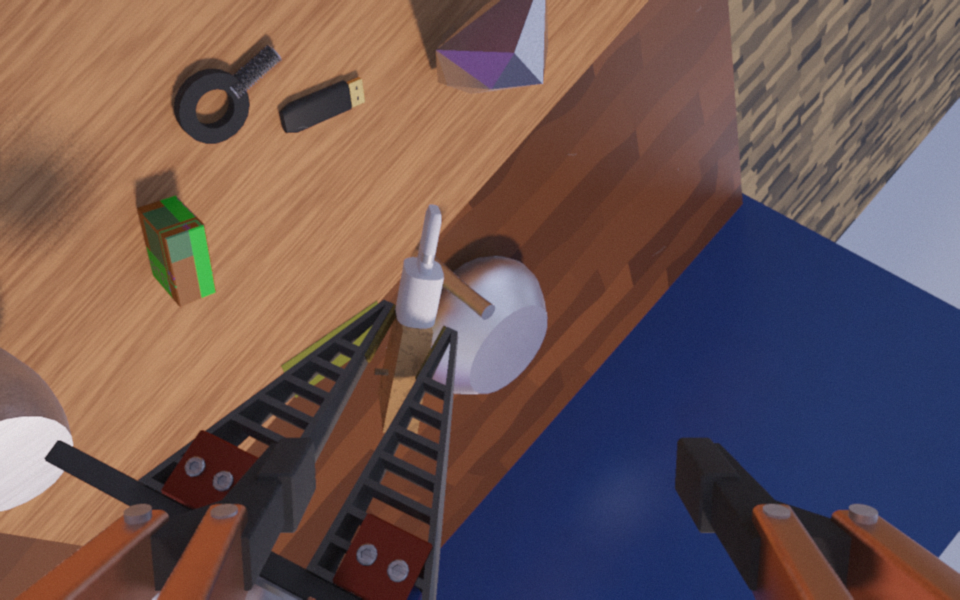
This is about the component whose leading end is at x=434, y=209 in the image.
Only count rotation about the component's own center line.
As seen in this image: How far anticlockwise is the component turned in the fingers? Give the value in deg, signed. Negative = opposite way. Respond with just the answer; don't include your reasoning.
31
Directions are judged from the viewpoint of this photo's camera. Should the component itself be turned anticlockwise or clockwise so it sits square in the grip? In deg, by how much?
31 degrees clockwise
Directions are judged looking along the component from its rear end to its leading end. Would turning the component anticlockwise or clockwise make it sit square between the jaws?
anticlockwise
